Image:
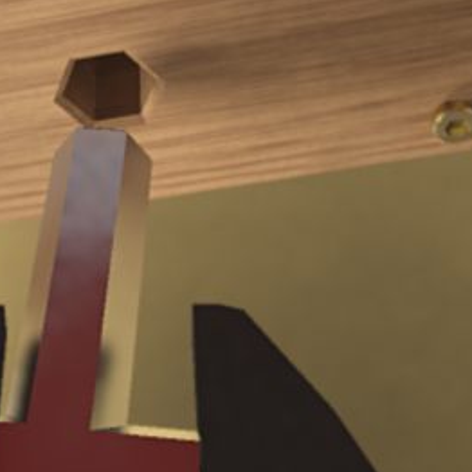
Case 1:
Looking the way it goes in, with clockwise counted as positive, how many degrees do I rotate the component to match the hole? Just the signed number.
-11
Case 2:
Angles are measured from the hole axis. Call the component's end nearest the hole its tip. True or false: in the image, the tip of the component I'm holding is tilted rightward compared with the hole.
True
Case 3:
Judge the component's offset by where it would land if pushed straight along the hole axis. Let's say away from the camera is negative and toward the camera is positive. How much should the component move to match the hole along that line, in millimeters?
-2 mm
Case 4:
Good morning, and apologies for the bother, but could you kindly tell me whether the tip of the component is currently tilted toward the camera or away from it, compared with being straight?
Toward
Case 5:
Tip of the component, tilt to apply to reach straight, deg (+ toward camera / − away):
-10°
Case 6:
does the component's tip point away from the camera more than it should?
no
